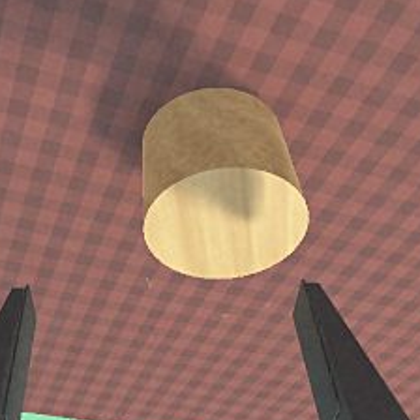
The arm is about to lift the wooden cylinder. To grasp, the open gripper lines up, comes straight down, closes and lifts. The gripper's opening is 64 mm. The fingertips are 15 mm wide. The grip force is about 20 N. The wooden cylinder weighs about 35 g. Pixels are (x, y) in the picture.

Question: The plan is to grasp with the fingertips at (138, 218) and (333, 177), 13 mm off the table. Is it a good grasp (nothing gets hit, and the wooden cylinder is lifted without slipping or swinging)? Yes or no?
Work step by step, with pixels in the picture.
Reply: Way in: clear.
The fingers overlap it by 22 mm from their tips.
Width at the pads: 44 mm
Once gripped, the pads press on it about 15° from head-on.
Weight: about 35 g
Center of mass: (217, 183), 13 mm horizontally from the middle of where it's gripped
The pads can hold that.
Answer: Yes
